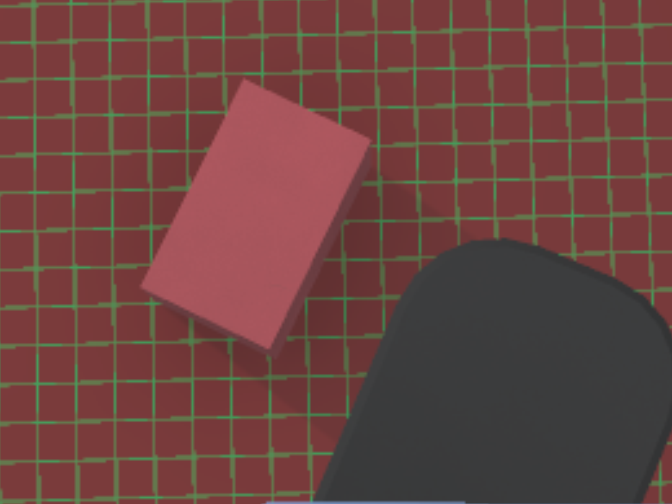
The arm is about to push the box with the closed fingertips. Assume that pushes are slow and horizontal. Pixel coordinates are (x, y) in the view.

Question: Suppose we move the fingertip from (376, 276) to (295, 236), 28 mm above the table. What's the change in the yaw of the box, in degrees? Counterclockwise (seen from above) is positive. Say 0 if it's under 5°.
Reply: 0
